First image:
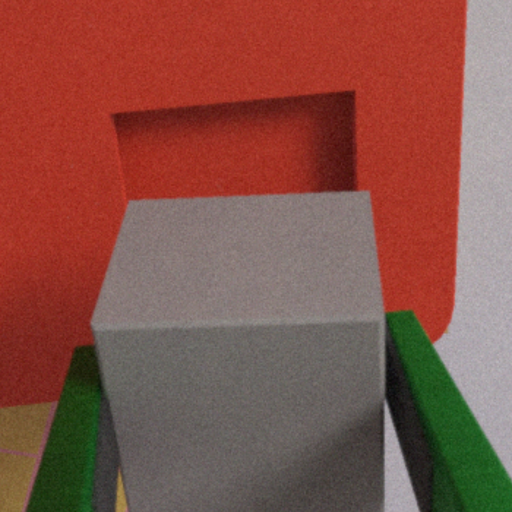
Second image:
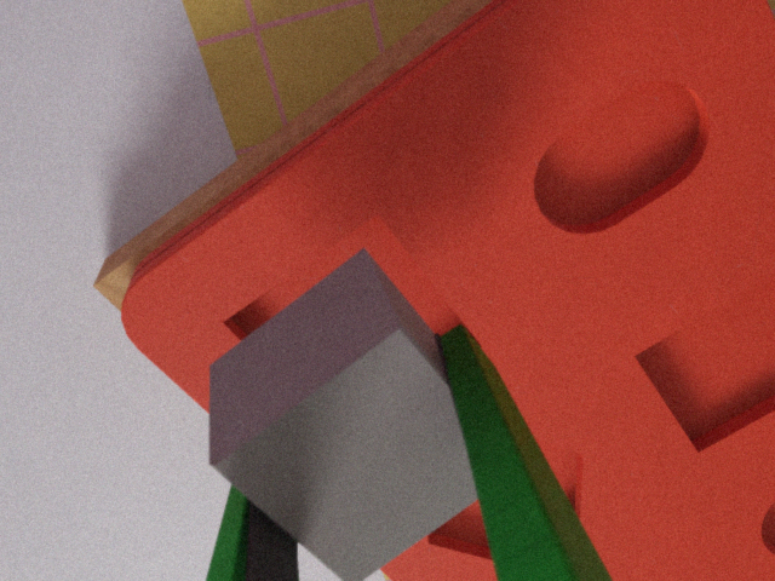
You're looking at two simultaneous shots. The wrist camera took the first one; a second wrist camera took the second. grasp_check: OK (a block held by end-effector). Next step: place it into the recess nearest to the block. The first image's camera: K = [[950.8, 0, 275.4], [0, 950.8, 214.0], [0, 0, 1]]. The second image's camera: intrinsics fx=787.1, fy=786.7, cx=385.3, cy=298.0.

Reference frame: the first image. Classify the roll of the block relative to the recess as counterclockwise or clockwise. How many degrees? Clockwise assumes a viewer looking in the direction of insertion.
0°

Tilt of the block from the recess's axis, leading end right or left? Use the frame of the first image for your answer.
right

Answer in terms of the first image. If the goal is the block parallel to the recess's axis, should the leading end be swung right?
no

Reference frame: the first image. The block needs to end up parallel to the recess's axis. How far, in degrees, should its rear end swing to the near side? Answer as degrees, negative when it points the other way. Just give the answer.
0

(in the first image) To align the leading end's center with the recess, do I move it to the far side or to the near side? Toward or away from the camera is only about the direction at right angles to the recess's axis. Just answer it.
near side
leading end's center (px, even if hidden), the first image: (257, 291)
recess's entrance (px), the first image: (243, 208)
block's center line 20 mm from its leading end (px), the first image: (251, 375)
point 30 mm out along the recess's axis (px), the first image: (257, 311)
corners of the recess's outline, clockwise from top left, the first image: (109, 113), (355, 89), (359, 291), (142, 315)
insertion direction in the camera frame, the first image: [-0.10, -0.49, 0.86]
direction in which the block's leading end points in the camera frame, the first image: [0.02, -0.51, 0.86]
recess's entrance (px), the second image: (356, 335)
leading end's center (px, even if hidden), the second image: (344, 369)
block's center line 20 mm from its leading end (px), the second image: (362, 428)
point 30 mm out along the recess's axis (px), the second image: (367, 424)
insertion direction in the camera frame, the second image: [-0.10, -0.49, 0.86]
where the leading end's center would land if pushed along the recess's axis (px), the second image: (339, 320)
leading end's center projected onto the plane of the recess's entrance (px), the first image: (248, 233)
